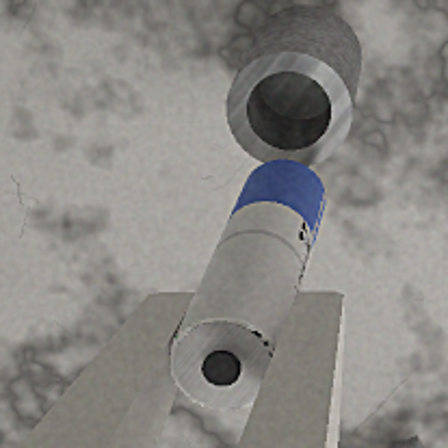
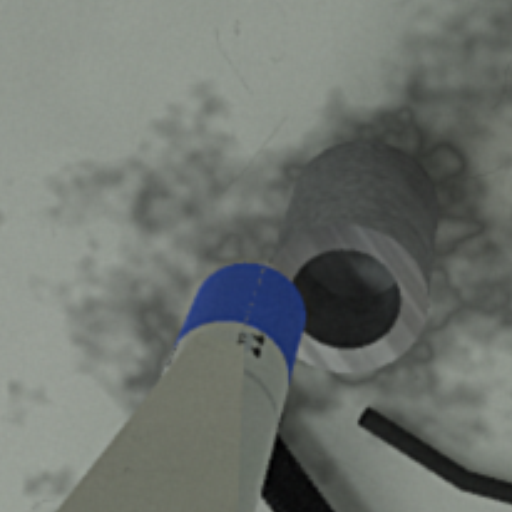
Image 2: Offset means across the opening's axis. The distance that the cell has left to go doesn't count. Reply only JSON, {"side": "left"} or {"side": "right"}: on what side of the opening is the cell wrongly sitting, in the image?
{"side": "left"}

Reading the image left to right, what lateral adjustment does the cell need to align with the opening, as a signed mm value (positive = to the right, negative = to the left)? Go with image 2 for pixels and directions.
+11.6 mm

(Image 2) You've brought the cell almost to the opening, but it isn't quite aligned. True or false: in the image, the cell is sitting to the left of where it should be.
True
